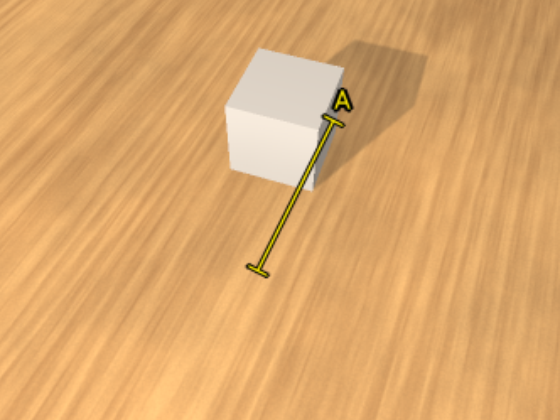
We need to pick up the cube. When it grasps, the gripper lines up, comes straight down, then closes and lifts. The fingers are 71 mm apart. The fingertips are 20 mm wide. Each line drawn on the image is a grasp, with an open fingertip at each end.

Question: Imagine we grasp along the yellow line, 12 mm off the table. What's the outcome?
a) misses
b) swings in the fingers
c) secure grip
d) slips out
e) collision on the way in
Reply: e
